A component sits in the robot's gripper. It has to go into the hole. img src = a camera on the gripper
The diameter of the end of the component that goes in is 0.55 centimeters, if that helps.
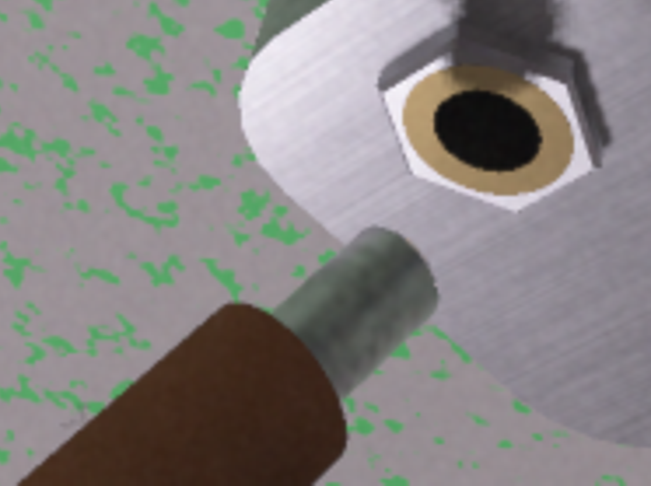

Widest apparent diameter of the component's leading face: 76 px
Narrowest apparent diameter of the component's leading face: 39 px
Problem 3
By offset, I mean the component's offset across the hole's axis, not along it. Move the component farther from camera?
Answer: No
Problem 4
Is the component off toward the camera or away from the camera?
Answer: away from the camera
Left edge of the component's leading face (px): [378, 242]
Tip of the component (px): [406, 263]
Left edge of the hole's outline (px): [433, 116]
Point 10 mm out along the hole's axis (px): [465, 264]
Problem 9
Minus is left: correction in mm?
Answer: 3 mm
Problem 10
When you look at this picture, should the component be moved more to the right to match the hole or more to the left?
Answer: right
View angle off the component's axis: 55.4°
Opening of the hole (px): [487, 130]
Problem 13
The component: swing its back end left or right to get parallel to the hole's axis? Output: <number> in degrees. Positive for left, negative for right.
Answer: -28.1
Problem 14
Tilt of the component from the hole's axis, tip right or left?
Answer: Right
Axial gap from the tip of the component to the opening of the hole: 10 mm
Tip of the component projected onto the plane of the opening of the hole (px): [430, 138]
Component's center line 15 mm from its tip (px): [226, 430]
